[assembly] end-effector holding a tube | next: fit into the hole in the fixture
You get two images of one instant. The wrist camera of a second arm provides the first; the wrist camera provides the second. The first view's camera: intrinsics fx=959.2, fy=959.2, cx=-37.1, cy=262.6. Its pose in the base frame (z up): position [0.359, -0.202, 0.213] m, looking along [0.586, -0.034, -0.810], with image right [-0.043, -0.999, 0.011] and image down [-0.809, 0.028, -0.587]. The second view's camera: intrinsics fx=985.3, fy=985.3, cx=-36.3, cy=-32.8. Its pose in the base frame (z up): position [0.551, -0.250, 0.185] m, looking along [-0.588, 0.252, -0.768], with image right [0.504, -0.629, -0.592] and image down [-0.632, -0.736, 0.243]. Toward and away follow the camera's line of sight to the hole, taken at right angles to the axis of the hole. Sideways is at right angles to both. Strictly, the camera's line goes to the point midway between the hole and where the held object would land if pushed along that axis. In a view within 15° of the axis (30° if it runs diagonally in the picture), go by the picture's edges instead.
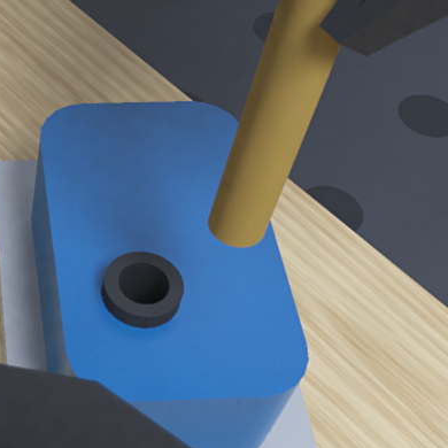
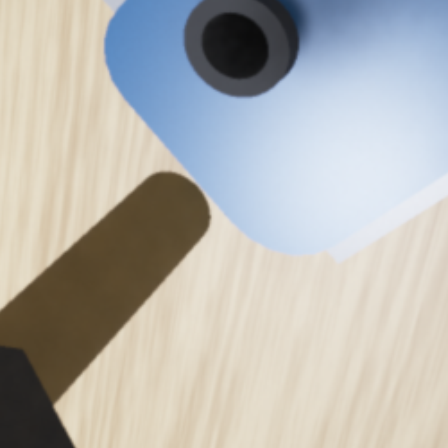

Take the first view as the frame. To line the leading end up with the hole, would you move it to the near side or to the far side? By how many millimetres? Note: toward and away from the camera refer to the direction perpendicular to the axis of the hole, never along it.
Far side, 2.1 mm

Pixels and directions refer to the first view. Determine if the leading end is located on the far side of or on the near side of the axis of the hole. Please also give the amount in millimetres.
Near side, 2.1 mm

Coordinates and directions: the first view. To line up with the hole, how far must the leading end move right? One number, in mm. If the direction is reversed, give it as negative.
-13.4

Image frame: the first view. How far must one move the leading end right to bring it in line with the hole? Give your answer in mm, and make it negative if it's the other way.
-13.4

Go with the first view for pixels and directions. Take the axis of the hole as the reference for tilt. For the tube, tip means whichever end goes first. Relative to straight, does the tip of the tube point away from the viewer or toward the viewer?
toward

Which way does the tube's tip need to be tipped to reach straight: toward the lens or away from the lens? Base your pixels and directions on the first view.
Away from the lens, by 2°.

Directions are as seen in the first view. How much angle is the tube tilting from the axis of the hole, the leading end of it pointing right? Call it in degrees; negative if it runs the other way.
1

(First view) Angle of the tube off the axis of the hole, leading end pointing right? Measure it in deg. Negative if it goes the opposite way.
1
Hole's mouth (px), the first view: (143, 283)
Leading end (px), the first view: (236, 225)
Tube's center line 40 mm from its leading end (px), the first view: (297, 56)
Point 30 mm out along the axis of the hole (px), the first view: (170, 192)
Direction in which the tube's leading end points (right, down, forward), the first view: [-0.01, 0.61, 0.79]
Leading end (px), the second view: (173, 207)
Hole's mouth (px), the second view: (234, 45)
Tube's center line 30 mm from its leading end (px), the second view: (62, 320)
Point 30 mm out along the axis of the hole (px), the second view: (147, 114)
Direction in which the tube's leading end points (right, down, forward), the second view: [0.58, -0.22, 0.79]
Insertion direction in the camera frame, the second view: [0.59, -0.24, 0.77]
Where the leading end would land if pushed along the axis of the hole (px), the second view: (253, 128)
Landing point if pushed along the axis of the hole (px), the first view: (202, 311)

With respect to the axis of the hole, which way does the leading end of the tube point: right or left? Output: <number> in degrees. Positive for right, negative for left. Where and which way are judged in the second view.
-1
